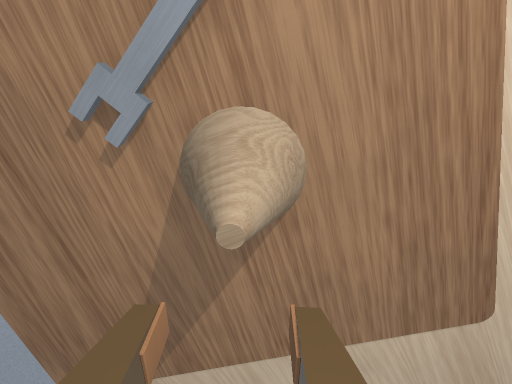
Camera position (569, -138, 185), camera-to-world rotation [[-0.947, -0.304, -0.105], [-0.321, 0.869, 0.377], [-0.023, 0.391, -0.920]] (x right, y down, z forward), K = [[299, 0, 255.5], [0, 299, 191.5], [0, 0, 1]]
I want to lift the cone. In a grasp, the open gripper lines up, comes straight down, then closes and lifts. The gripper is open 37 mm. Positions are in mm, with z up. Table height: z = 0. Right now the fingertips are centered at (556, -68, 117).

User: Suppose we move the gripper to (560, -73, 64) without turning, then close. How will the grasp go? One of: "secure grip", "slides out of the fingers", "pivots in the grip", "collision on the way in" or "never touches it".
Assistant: secure grip

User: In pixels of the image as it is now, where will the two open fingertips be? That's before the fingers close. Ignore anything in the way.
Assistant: (194, 216) and (275, 216)

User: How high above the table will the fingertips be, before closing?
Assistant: 64 mm
